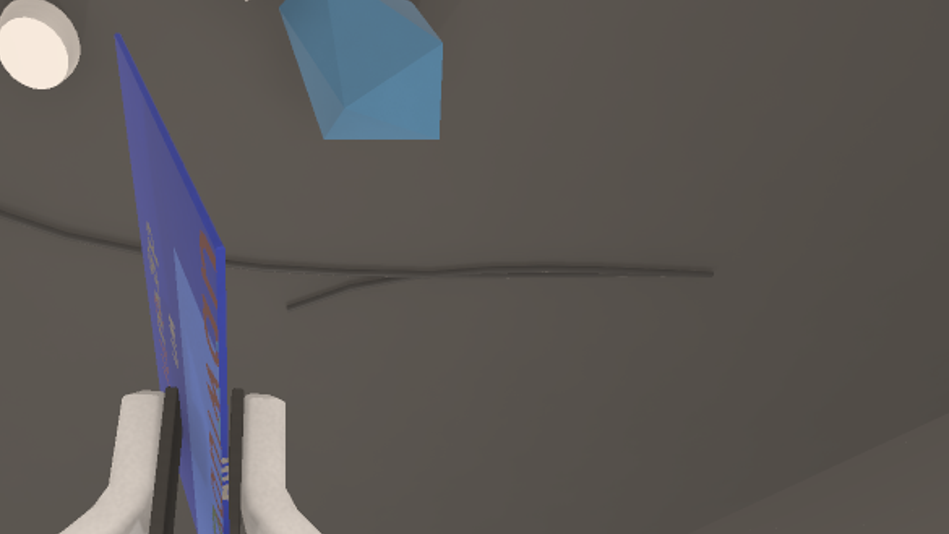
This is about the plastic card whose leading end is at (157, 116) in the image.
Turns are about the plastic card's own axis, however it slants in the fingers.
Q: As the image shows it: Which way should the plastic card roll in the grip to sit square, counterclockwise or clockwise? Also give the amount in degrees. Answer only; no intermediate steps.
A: Clockwise, 19 degrees
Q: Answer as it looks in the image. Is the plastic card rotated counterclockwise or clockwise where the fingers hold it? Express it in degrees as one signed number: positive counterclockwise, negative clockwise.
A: 19
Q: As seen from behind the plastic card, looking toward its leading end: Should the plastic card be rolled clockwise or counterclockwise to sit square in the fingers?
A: Counterclockwise
